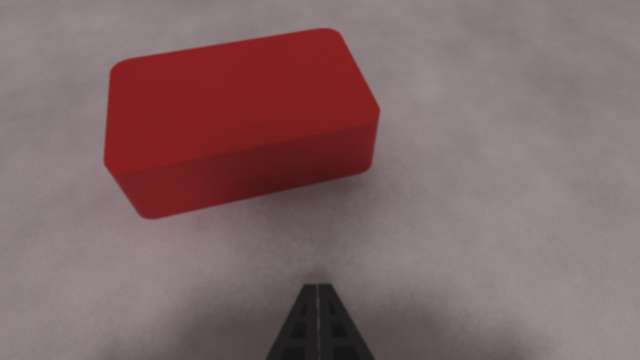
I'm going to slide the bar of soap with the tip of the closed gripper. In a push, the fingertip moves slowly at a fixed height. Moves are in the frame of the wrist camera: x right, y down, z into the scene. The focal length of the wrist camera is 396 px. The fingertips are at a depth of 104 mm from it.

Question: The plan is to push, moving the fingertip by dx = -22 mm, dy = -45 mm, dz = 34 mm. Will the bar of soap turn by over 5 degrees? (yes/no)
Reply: no

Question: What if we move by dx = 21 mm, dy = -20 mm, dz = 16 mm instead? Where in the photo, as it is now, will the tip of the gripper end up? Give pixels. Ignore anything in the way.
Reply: (387, 218)

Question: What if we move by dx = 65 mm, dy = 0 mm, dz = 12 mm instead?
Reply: (538, 286)
